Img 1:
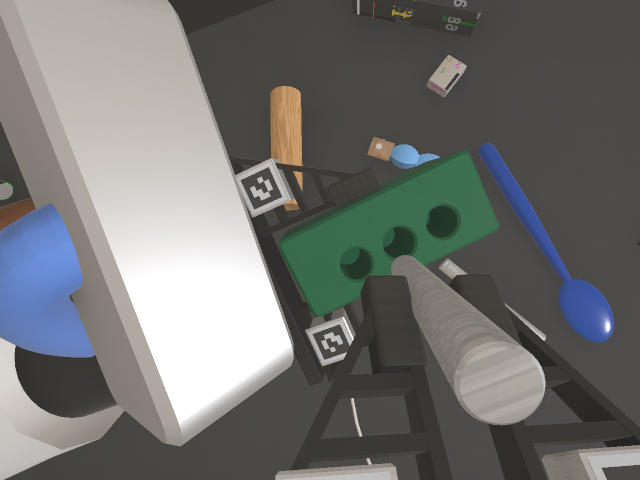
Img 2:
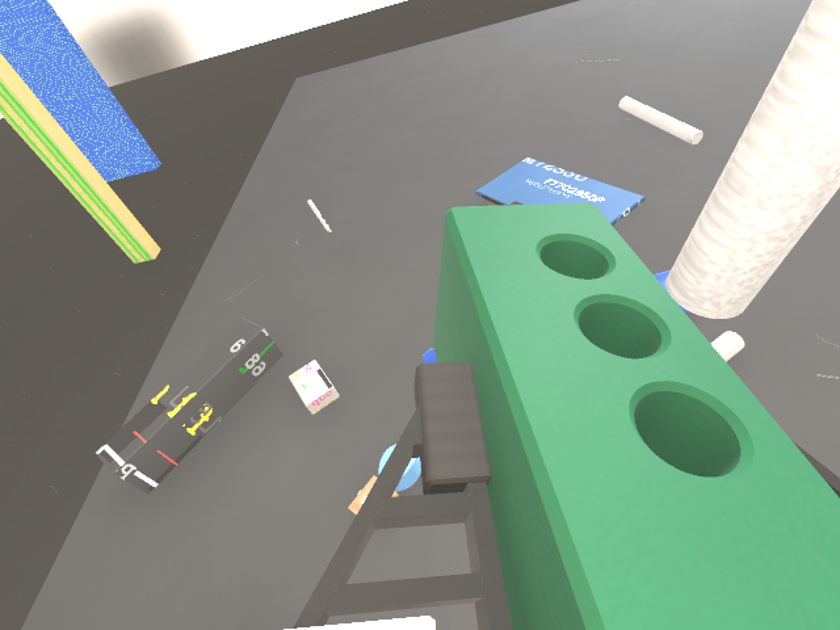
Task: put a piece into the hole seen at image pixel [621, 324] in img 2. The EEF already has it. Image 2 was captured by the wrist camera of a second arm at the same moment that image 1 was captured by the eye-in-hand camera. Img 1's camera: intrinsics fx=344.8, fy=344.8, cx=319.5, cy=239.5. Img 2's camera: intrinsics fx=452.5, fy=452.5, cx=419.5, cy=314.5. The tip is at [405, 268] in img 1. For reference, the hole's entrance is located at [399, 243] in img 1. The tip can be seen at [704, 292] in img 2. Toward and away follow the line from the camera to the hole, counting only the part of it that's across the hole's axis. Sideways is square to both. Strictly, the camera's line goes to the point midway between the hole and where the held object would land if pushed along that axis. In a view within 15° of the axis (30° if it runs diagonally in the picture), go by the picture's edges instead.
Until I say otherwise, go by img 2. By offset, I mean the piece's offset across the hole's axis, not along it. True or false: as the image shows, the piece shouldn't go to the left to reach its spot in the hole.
False
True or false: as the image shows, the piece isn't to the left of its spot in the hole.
True
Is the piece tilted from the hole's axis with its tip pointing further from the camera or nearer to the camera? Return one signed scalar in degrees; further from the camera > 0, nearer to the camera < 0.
9
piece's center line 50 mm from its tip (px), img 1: [441, 313]
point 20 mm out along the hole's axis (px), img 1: [418, 252]
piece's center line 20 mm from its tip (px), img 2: [802, 139]
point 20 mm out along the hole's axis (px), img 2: [685, 188]
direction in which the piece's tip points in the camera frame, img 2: [0.05, 0.64, 0.77]
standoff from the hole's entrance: 7.7 mm
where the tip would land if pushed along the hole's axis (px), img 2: [677, 337]
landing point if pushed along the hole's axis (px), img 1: [398, 264]
